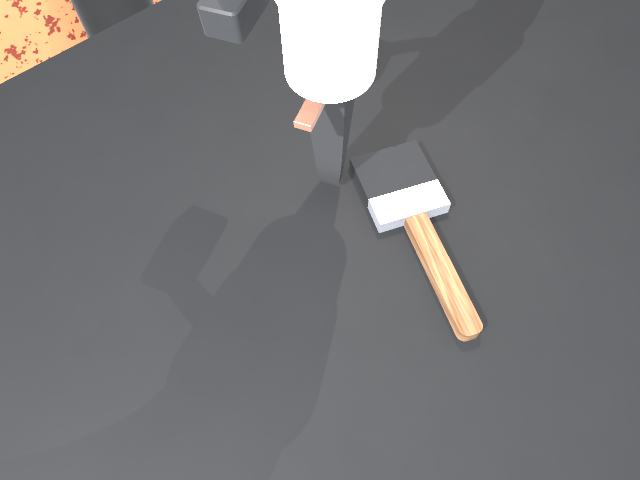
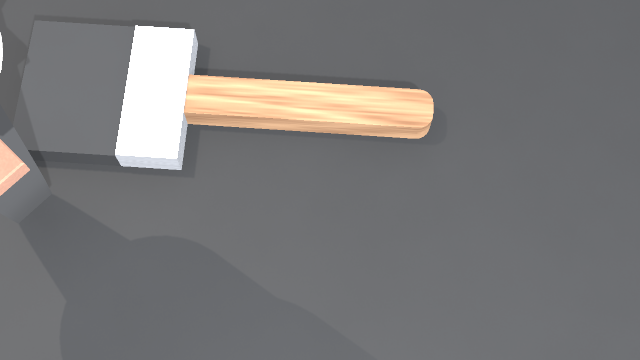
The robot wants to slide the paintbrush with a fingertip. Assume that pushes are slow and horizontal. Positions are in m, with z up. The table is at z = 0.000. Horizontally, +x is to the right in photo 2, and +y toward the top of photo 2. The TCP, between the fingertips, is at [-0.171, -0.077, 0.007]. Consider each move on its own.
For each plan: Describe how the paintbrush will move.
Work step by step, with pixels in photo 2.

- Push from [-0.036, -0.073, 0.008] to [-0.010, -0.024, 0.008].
Center of mass: [176, 98]
Path: [356, 193] to [415, 87]
Looking along the push, its line passes 0.089 m right of the center of mass.
Pushing on the right turns it counterclockwise.
Answer: It slides, and turns counterclockwise by about 15° (seen from above).

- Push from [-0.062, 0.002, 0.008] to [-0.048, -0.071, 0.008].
Center of mass: [176, 98]
Path: [294, 33] to [327, 189]
Looking along the push, its line passes 0.056 m left of the center of mass.
Pushing on the left turns it clockwise.
Answer: It slides, and turns clockwise by about 30° (seen from above).
